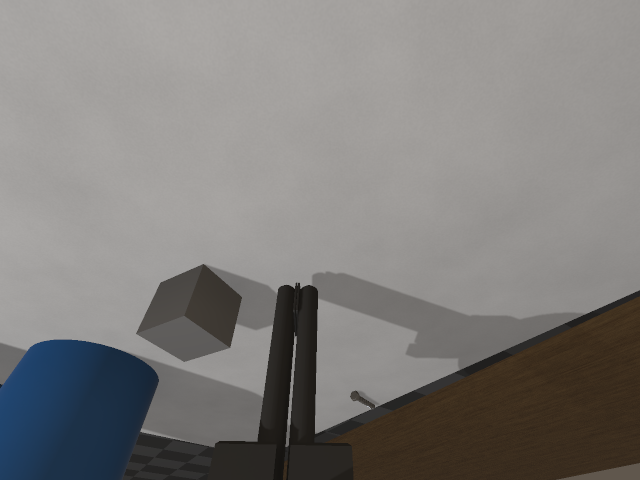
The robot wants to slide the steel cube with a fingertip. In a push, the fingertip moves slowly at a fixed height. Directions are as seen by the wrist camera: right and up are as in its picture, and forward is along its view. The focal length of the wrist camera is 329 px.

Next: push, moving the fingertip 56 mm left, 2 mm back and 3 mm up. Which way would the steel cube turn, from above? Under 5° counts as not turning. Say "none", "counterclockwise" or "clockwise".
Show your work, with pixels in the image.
The push goes from [298, 296] to [173, 290].
In the image, it goes mostly left.
The center of mass is at [193, 313].
The push's line passes above the center of mass.
Pushing left, above the center of mass, turns it counterclockwise.
Answer: counterclockwise
